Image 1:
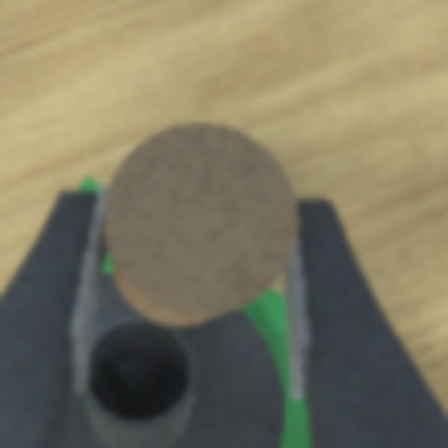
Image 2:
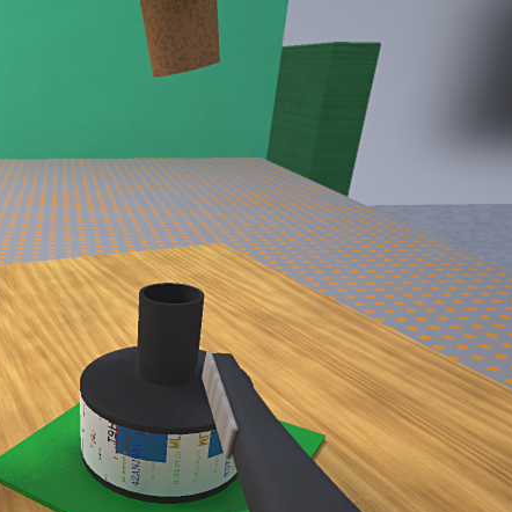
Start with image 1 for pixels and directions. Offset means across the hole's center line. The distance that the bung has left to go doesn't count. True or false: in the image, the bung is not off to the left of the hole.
True
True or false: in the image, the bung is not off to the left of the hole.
True
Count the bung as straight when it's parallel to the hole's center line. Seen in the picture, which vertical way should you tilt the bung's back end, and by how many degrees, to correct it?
Up, 12°
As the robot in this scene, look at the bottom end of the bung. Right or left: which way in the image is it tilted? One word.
left
